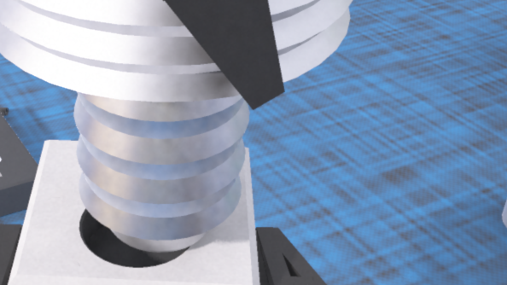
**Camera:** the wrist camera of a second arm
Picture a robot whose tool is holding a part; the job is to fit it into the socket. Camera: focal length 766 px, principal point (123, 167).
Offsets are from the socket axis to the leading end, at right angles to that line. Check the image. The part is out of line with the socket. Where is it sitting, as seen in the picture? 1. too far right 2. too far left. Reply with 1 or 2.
1
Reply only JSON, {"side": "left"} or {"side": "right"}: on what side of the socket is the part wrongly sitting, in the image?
{"side": "right"}
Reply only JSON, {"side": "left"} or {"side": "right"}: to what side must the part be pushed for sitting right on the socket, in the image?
{"side": "left"}
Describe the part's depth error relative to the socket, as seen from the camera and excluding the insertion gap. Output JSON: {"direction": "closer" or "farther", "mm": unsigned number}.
{"direction": "farther", "mm": 1.1}
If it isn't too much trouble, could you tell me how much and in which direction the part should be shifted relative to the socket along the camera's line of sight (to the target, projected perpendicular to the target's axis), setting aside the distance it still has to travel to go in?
1.1 mm toward the camera
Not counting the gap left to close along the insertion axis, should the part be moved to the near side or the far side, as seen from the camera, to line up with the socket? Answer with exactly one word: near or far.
near
